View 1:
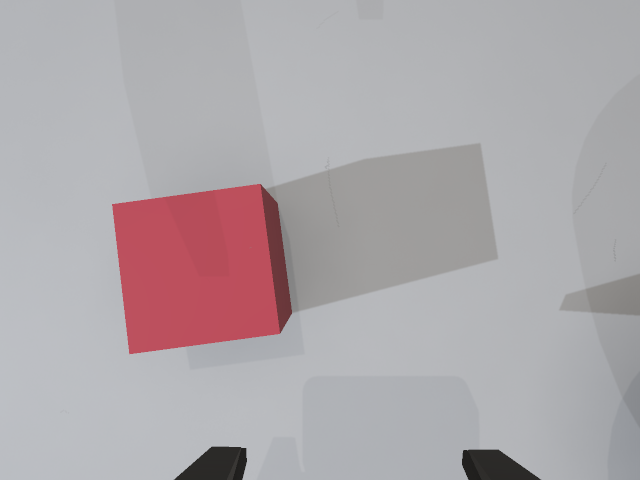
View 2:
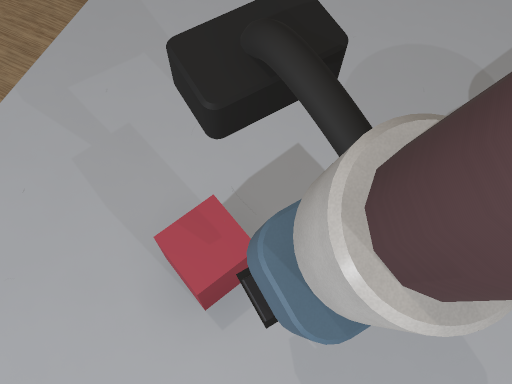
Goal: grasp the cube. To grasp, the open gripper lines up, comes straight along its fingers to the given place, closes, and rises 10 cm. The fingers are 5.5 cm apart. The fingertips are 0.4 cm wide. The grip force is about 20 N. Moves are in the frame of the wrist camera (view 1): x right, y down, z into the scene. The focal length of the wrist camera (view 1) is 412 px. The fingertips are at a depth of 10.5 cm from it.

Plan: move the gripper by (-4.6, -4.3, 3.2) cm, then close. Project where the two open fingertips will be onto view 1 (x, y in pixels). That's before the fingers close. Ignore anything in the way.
(125, 277) and (289, 277)

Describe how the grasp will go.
It's held firmly, and lifts cleanly.

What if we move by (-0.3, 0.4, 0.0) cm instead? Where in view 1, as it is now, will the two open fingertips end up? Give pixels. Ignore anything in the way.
(236, 468) and (451, 471)

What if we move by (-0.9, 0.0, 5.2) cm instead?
(247, 383) and (391, 384)

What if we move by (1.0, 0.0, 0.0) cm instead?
(286, 454) and (501, 456)

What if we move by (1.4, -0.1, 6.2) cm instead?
(307, 372) and (443, 373)

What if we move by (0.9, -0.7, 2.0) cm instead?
(287, 397) and (468, 398)
